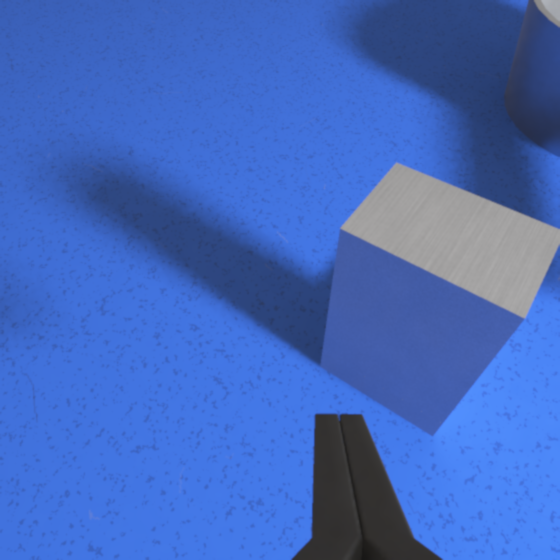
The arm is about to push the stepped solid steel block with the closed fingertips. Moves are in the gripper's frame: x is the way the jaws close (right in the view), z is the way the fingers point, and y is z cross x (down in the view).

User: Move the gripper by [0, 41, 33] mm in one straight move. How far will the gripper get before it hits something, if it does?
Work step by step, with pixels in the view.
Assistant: Path of the gripper's tip: [337, 439] to [320, 500]
Height above the table: 68 mm to 16 mm
Nothing is in the way.
Answer: All the way

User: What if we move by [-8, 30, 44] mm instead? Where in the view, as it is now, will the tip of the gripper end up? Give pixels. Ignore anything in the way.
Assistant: [292, 443]

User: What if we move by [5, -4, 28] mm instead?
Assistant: [348, 360]

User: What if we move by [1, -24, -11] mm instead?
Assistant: [359, 344]

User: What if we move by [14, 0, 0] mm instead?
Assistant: [410, 441]
